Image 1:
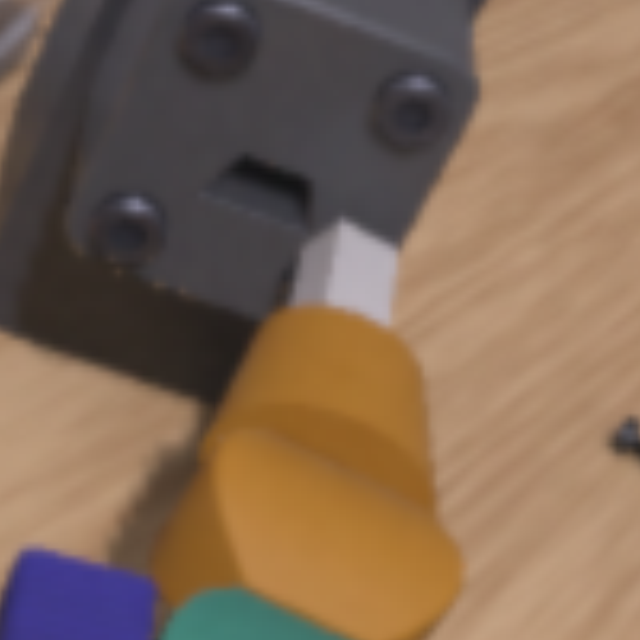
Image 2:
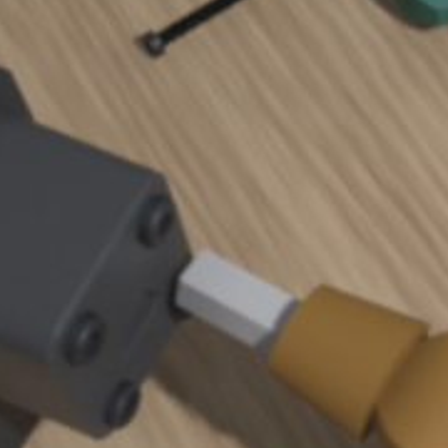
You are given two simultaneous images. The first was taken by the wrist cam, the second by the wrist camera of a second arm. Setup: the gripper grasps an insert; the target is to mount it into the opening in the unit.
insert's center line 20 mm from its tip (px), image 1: (334, 395)
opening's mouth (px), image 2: (140, 317)

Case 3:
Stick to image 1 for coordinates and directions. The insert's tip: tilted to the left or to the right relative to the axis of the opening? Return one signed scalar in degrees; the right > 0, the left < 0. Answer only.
6.0
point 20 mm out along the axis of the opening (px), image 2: (276, 376)
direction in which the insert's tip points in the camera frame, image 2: [-0.87, -0.48, 0.15]

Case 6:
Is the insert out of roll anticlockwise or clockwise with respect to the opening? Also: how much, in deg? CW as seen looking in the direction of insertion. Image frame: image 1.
4.5 degrees clockwise
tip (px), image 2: (192, 271)
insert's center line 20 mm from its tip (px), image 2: (320, 341)
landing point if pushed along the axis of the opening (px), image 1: (358, 234)
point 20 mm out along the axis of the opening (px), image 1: (258, 329)
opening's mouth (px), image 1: (265, 190)

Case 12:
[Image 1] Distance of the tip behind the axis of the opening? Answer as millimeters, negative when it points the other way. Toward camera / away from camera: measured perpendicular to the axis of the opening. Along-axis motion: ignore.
4.4
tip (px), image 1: (358, 251)
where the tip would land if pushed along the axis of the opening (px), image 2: (175, 263)
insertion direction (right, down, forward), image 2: [-0.91, -0.38, 0.15]

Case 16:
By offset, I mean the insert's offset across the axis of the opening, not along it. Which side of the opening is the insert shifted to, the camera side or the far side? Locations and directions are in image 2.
The far side, 4.0 mm.

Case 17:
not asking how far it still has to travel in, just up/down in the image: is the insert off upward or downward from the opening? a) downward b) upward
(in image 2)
b
